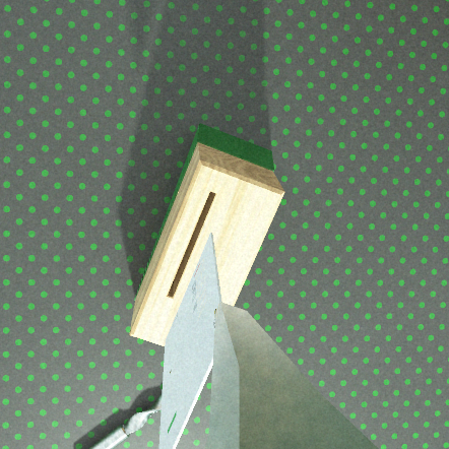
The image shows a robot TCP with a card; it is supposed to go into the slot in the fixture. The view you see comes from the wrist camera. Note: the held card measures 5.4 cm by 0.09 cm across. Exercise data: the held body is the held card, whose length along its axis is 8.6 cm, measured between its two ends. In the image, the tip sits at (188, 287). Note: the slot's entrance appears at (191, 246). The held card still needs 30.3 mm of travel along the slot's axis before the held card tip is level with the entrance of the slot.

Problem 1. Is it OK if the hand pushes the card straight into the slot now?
Not yet. Move the card 1.8 mm right and 7.5 mm closer to the camera. Then guide it straight in.
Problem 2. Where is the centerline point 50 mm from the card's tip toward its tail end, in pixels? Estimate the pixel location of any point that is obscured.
(189, 348)
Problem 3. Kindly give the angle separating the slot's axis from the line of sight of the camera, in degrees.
20.8°
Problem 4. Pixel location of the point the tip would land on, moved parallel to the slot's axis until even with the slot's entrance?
(187, 260)
